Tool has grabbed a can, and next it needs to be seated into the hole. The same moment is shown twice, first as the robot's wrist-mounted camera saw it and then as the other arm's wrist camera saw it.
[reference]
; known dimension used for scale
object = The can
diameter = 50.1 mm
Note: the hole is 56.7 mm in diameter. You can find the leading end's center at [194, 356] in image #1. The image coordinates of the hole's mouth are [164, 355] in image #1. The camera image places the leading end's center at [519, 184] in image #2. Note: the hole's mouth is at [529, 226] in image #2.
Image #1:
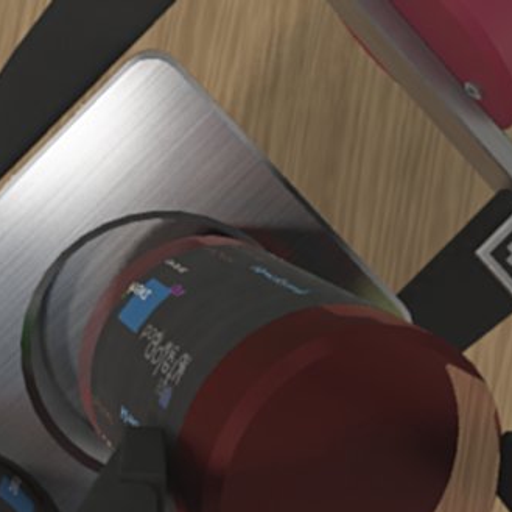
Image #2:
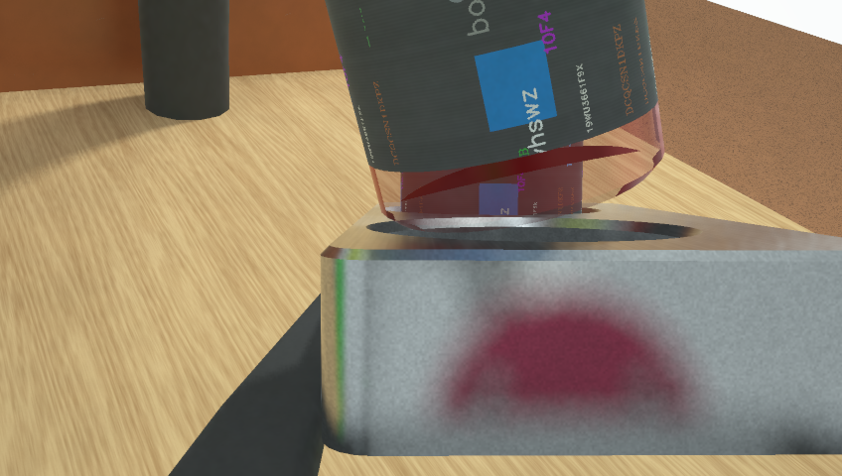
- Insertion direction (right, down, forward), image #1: [0.01, -0.29, 0.96]
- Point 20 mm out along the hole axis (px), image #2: [530, 118]
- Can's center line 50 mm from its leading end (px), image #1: [302, 442]
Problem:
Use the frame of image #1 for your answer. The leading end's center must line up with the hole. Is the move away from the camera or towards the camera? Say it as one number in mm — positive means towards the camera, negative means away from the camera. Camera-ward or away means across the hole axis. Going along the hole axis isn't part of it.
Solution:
-1.5
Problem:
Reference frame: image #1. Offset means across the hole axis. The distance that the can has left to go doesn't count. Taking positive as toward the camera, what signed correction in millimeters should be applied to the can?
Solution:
-1.5 mm
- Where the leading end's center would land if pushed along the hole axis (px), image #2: [518, 229]
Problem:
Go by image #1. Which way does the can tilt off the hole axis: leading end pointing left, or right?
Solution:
Left
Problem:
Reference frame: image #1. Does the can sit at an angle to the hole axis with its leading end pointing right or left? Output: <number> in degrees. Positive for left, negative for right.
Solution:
+19
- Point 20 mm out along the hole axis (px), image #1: [165, 383]
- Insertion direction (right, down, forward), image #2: [0.00, 1.00, 0.09]
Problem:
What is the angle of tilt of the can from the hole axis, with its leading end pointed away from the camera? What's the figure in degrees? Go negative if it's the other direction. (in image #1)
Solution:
-3
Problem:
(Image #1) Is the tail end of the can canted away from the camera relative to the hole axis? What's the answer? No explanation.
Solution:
Yes
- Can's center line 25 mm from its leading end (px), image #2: [490, 42]
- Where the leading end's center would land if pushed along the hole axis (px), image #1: [193, 345]
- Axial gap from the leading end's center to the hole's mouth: 8.0 mm
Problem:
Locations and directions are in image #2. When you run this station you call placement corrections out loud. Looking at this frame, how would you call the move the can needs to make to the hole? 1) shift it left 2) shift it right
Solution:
2
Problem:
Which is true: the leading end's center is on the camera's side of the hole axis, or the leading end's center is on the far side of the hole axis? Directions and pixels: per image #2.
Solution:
Camera's side
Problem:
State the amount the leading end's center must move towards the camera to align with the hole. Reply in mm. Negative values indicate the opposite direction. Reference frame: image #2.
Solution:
-6.0
